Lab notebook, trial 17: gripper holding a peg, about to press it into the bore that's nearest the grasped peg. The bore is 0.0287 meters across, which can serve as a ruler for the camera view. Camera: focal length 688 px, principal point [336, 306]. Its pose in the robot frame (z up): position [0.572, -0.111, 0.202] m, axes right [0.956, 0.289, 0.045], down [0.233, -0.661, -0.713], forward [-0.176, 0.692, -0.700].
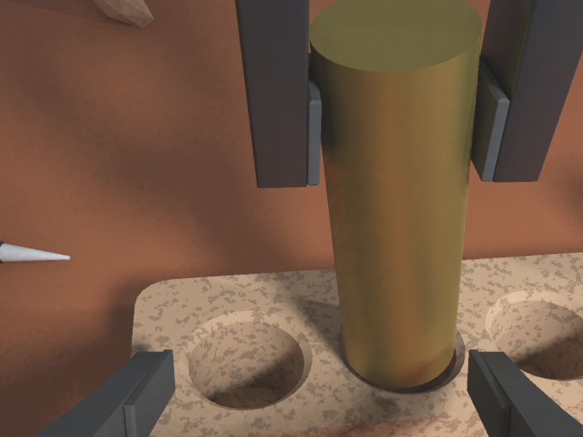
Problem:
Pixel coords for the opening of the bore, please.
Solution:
[401, 344]
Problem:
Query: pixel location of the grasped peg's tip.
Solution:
[398, 342]
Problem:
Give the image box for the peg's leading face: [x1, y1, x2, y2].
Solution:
[344, 301, 454, 388]
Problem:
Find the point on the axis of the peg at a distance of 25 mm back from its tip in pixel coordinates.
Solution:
[397, 272]
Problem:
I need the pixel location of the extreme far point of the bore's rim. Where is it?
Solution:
[407, 306]
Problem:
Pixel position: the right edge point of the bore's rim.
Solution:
[457, 353]
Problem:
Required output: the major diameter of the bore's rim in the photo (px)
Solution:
112 px
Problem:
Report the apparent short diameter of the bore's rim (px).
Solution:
82 px
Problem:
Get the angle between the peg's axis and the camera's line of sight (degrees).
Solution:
37.9 deg
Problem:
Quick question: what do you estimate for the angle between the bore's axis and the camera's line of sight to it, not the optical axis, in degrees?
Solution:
43.0 deg
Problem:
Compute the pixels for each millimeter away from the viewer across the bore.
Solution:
2.9
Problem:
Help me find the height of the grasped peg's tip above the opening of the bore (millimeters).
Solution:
5 mm
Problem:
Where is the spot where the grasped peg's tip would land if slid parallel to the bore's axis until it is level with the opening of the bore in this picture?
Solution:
[396, 356]
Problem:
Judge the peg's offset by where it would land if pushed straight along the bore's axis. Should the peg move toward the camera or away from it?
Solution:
away
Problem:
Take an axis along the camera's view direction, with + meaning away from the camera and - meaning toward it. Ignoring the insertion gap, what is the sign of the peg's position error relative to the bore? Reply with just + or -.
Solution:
-
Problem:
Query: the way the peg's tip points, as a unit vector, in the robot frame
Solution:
[0.09, 0.11, -0.99]
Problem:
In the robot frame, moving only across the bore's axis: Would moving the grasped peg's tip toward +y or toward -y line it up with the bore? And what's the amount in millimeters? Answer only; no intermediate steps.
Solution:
+y, 4 mm
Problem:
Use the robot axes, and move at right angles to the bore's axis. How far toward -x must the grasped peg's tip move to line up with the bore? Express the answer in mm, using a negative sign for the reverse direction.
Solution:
0
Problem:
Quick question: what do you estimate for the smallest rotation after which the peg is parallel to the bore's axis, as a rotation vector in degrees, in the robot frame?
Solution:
[-6, 5, 0]
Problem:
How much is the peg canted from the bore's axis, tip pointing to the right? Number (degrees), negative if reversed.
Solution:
6.0
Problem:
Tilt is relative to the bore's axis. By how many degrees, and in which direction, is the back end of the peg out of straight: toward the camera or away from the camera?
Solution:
5.8°, toward the camera
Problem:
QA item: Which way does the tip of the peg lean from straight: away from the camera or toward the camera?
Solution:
The tip leans 5.8° away from the camera.
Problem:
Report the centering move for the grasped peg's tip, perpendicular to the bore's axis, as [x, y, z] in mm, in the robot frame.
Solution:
[0.2, 4.5, 0.0]
